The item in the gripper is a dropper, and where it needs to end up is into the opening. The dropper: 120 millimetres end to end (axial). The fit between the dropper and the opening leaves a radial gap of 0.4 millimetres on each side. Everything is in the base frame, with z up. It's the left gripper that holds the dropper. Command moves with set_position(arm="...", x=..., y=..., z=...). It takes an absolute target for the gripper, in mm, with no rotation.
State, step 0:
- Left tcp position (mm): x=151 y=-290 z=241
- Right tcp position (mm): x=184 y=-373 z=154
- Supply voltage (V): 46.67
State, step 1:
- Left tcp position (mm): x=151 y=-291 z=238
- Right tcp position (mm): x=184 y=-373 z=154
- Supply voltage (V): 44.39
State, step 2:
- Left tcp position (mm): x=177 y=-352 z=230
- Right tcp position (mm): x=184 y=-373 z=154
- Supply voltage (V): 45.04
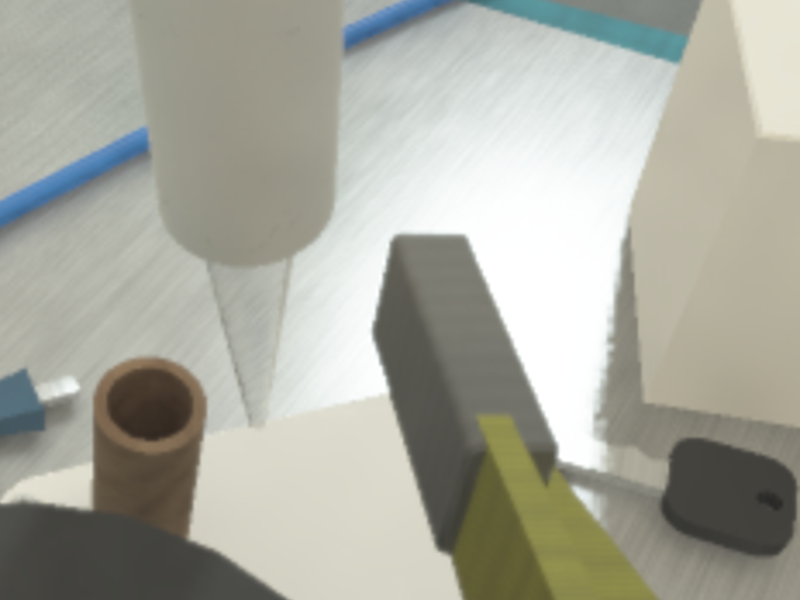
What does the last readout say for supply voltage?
45.04 V
